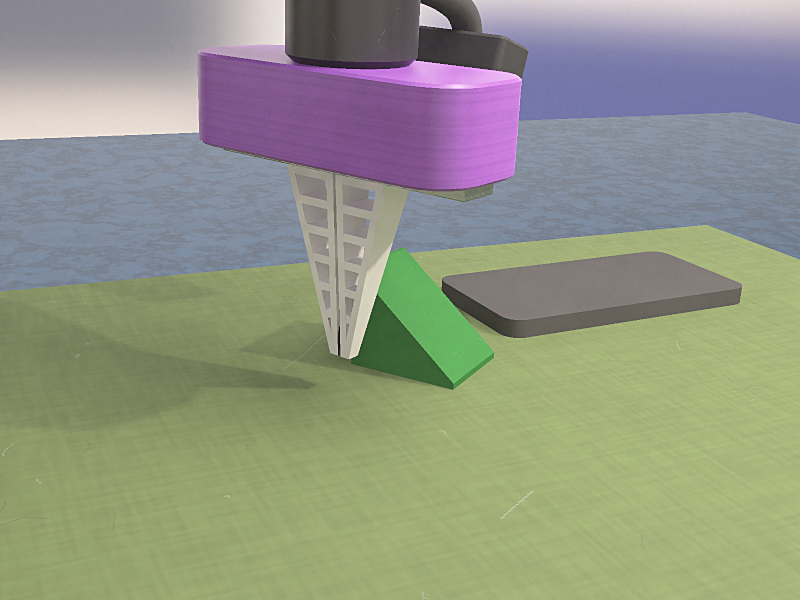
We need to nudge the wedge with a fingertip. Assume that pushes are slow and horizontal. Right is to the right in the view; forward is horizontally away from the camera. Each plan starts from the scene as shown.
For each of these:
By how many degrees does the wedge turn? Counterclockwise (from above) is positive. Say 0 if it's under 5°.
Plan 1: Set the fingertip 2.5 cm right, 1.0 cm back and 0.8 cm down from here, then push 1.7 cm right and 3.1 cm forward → 18
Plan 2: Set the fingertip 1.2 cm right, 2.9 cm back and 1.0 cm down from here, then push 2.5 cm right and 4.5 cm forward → 9
